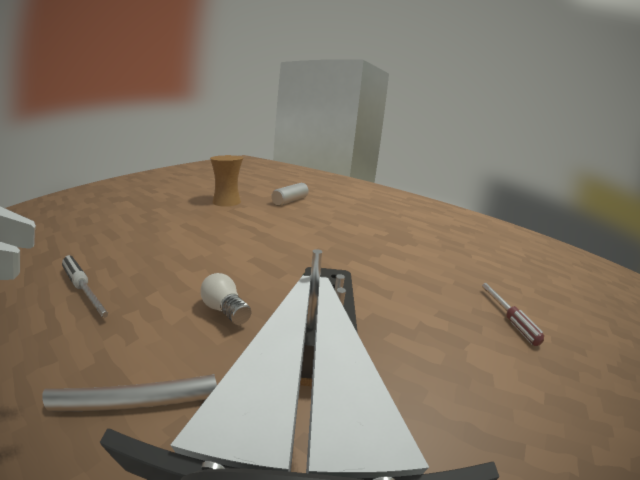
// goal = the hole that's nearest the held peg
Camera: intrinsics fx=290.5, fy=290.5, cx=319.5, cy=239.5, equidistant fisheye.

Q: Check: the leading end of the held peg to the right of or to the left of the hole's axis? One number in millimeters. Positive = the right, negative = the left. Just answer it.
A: 0.0

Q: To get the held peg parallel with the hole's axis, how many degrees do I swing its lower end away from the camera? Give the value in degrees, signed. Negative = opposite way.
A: 2

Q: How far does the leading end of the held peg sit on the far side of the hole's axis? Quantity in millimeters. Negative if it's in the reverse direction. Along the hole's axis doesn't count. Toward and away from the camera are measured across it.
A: -3.5
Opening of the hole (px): [311, 324]
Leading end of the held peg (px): [311, 326]
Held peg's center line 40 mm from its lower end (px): [316, 263]
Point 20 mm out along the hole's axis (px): [314, 296]
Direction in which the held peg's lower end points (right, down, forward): [-0.08, 0.92, 0.39]
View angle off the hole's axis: 49°
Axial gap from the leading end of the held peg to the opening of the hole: 1.7 mm
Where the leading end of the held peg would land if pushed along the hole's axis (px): [310, 328]
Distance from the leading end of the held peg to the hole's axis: 3.5 mm
